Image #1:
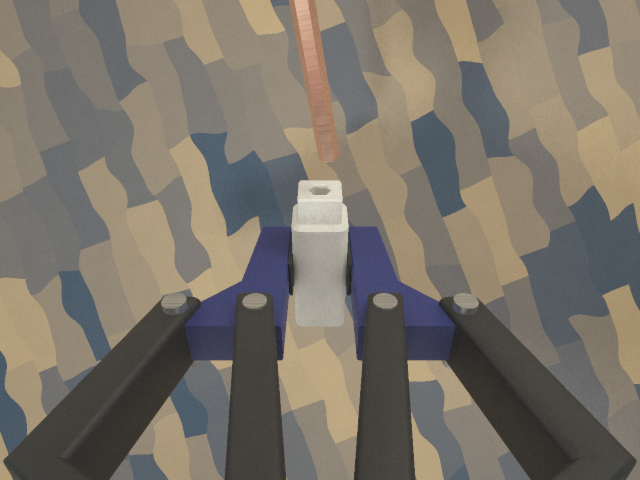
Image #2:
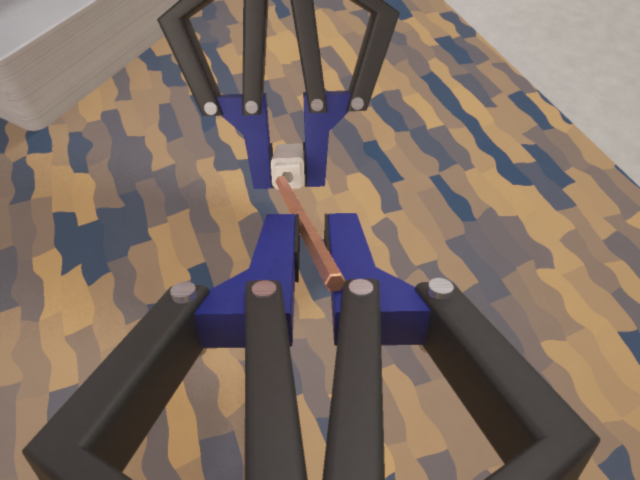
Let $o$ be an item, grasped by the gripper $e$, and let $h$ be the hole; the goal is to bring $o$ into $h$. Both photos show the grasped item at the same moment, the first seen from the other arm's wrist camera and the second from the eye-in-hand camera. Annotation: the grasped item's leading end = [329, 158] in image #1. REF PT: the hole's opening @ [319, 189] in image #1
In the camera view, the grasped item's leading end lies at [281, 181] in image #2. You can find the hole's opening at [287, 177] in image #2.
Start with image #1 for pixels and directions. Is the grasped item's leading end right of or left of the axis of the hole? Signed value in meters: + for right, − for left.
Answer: 0.0020
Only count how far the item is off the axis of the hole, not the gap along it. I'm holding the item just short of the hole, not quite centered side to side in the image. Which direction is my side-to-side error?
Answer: Rightward.
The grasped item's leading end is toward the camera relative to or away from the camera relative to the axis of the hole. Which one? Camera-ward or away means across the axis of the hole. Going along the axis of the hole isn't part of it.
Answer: Toward
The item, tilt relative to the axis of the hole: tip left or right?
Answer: Right
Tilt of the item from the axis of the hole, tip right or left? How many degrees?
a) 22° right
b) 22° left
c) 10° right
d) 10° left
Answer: c
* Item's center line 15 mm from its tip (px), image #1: [316, 85]
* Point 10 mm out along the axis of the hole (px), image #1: [319, 146]
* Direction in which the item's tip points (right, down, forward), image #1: [0.17, 0.79, 0.59]
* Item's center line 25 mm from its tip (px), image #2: [291, 201]
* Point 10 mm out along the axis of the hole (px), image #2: [286, 184]
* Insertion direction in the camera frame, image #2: [-0.04, -0.38, 0.93]
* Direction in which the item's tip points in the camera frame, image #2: [-0.21, -0.37, 0.91]
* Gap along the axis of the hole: 0.0078 m
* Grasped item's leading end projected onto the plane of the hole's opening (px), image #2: [281, 175]
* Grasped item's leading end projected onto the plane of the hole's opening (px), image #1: [329, 191]
